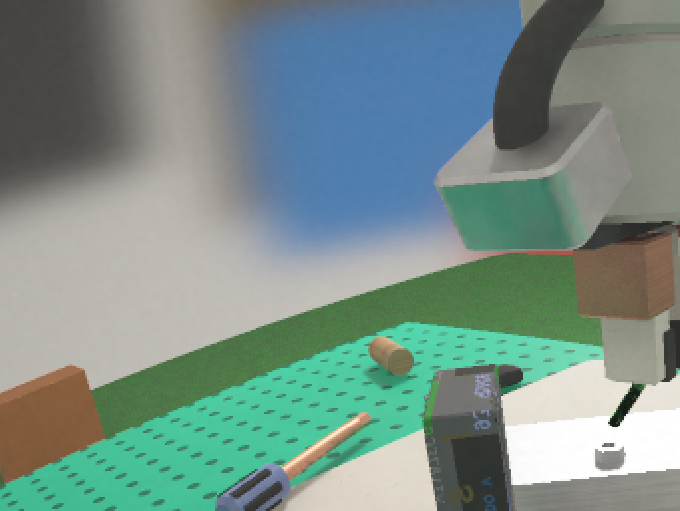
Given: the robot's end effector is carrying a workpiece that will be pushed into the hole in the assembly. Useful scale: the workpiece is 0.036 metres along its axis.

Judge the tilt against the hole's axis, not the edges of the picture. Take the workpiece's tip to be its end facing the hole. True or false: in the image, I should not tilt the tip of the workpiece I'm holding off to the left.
True

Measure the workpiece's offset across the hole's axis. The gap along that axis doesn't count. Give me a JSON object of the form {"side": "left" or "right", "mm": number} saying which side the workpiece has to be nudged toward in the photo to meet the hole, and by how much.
{"side": "left", "mm": 2.0}

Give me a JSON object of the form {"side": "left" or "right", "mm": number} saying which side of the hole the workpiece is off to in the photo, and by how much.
{"side": "right", "mm": 2.0}

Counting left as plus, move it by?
2.0 mm
